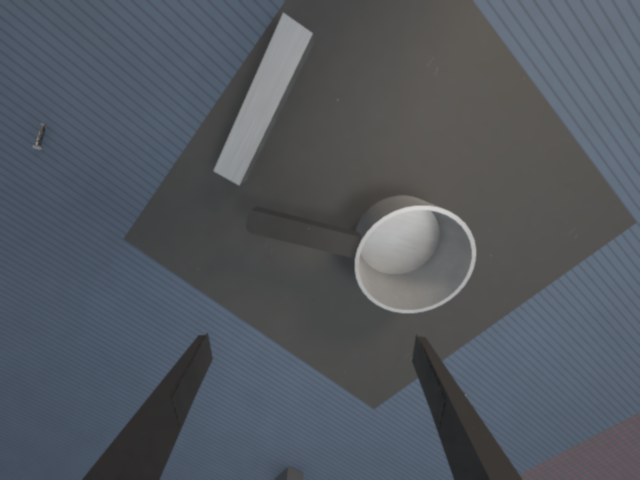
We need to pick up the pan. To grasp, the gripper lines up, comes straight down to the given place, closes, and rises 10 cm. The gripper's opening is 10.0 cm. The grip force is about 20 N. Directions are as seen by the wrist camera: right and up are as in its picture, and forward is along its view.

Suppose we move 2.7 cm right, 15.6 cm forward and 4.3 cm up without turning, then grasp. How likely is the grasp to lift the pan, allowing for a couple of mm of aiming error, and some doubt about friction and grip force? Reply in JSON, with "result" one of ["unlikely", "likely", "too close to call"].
{"result": "likely"}

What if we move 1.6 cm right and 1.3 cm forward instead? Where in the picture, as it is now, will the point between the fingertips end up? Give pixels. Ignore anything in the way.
[341, 338]

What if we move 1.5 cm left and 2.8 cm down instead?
[281, 404]

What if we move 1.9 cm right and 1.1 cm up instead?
[351, 325]

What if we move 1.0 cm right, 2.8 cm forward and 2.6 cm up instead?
[329, 284]
